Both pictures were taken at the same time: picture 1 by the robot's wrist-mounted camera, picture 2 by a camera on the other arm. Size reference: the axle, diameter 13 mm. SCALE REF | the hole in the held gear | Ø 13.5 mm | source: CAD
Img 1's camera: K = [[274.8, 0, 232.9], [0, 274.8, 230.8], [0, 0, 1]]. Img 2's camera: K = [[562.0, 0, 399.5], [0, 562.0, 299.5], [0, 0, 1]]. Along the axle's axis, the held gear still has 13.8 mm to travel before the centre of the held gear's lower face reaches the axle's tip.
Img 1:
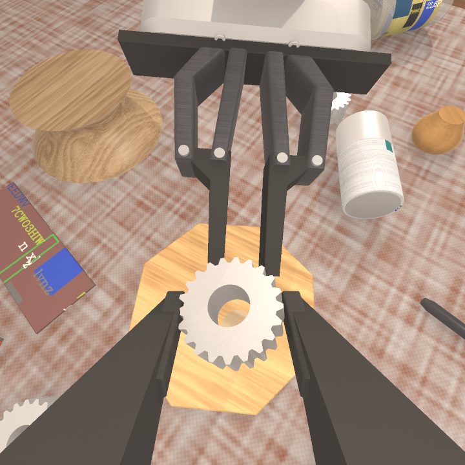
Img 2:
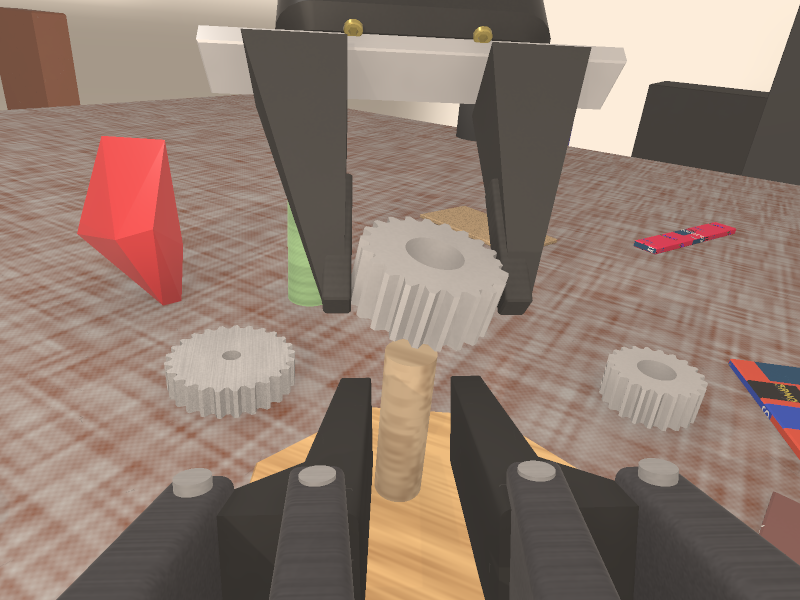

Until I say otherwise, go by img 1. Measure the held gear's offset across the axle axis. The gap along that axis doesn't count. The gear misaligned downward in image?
No

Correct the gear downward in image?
Yes

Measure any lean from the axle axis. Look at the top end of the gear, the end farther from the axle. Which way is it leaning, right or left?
Left

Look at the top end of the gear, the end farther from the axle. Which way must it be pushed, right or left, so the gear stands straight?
Right

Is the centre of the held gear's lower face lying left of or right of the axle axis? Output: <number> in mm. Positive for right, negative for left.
-0.4

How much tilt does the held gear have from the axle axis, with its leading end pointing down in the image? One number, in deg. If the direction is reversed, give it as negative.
8

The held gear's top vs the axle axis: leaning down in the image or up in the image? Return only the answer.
up
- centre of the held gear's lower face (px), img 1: (236, 317)
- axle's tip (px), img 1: (238, 326)
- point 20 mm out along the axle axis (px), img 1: (237, 319)
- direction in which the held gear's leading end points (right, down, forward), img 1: [0.18, 0.55, 0.82]
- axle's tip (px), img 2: (411, 352)
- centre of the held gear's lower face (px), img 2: (419, 304)
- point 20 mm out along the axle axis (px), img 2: (419, 277)
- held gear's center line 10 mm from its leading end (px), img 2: (430, 268)
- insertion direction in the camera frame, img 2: [-0.08, 0.90, 0.44]
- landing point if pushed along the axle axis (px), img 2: (413, 355)
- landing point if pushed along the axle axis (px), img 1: (237, 322)

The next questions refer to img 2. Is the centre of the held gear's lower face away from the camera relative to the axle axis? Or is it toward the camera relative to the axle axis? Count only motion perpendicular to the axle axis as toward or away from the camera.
toward

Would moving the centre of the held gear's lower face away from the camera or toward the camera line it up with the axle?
away

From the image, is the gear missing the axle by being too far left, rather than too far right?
No

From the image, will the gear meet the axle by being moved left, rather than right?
Yes

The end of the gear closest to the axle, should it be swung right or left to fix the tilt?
It should be swung right.
